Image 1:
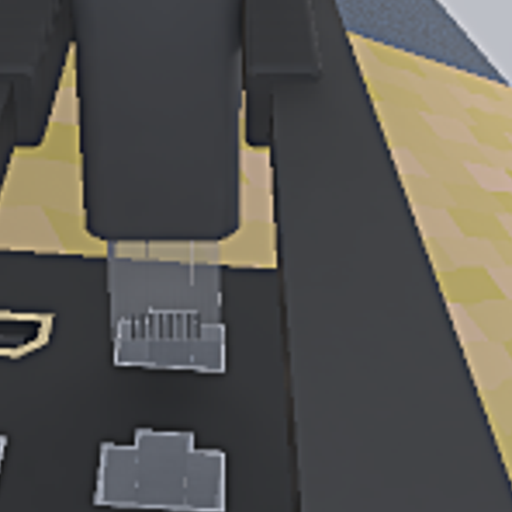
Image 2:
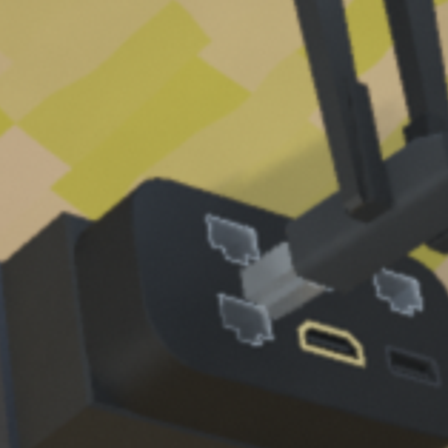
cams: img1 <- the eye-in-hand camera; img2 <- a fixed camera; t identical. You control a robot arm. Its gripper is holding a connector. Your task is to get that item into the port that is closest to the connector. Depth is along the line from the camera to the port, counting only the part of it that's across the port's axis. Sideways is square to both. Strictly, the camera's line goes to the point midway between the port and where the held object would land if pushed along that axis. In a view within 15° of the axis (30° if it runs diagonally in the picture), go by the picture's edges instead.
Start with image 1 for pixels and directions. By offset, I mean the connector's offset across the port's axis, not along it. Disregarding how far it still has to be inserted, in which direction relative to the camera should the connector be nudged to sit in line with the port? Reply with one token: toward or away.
away
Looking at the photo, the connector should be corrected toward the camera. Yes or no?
No
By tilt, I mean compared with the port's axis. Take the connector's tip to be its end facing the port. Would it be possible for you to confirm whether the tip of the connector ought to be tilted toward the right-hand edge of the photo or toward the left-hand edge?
It ought to be tilted toward the left-hand edge.
